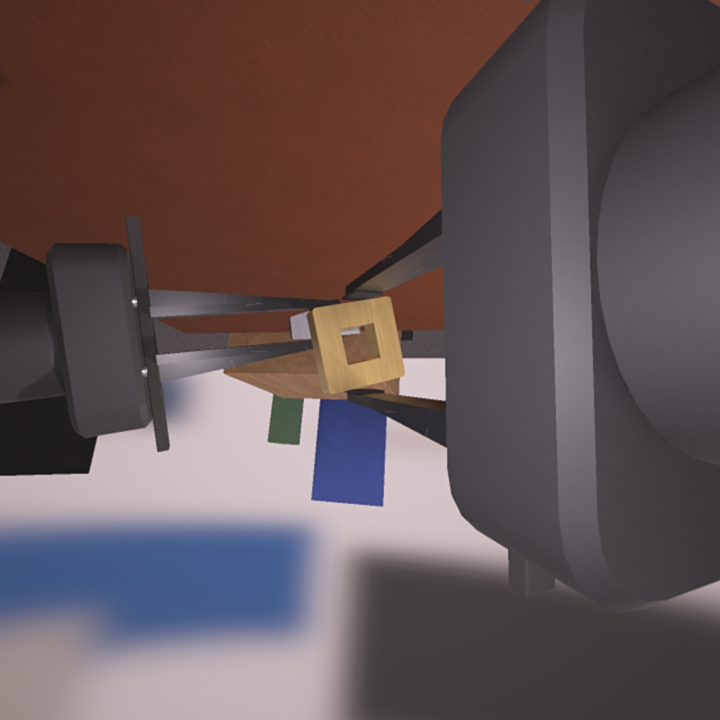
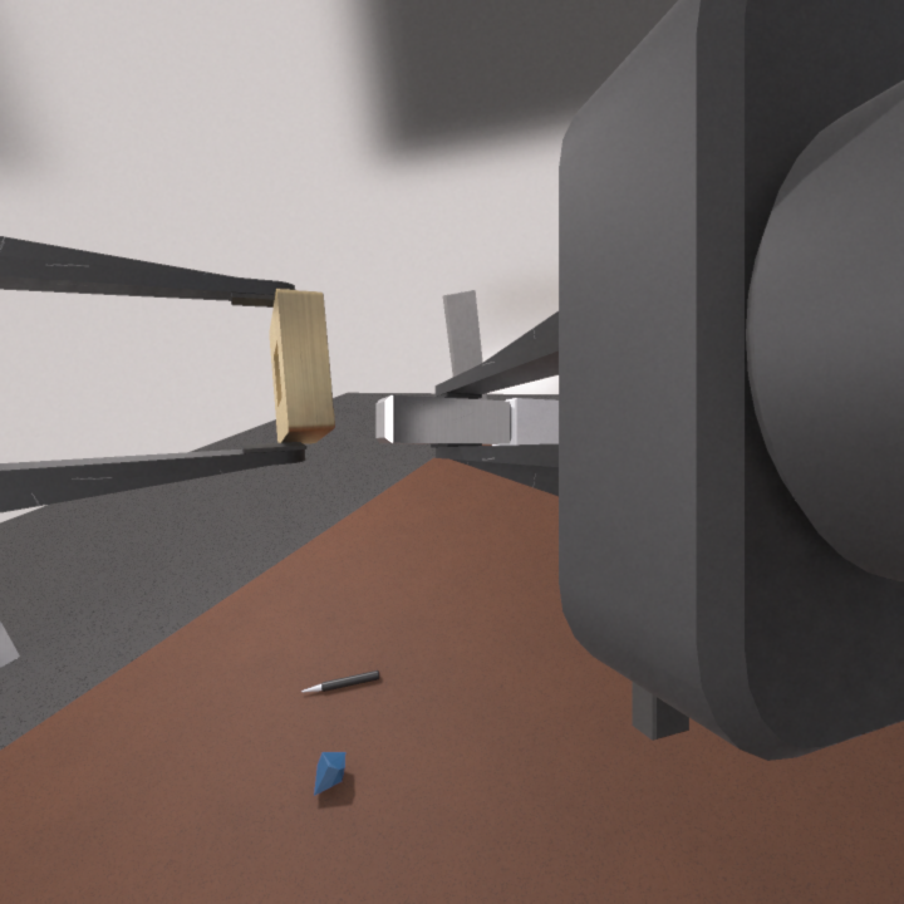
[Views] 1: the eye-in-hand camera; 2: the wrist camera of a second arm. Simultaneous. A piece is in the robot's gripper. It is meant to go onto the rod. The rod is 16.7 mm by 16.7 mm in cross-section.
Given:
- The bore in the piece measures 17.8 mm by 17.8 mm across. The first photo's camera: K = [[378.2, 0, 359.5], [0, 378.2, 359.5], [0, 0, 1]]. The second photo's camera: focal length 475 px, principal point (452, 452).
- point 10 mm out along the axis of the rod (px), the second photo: (353, 419)

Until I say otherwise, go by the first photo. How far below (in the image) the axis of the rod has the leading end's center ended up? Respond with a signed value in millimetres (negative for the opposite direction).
14

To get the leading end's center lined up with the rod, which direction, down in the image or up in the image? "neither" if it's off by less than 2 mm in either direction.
up
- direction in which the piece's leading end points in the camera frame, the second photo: [0.91, -0.07, 0.41]
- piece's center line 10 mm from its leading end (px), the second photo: (287, 375)
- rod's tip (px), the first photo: (347, 320)

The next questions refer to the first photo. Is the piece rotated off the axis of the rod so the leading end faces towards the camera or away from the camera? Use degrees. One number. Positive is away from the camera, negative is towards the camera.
0
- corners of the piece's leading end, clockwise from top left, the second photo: (323, 289), (335, 428), (315, 443), (306, 334)
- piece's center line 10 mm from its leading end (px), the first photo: (358, 344)

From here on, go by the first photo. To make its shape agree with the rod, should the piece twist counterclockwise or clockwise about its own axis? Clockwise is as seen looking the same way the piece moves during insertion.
clockwise

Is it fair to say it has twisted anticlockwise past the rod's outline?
Yes

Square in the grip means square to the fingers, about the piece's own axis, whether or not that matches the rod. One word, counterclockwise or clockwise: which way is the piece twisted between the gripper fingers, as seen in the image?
counterclockwise

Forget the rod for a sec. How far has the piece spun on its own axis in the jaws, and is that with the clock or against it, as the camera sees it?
11 degrees against the clock

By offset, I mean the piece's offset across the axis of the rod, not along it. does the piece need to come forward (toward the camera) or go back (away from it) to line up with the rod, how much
back, 6 mm

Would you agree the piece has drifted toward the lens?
Yes
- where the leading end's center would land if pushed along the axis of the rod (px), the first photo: (338, 344)
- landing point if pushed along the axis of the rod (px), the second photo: (385, 379)
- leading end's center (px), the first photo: (352, 345)
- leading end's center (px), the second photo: (319, 375)
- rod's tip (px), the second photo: (380, 420)
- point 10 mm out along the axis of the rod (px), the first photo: (353, 319)
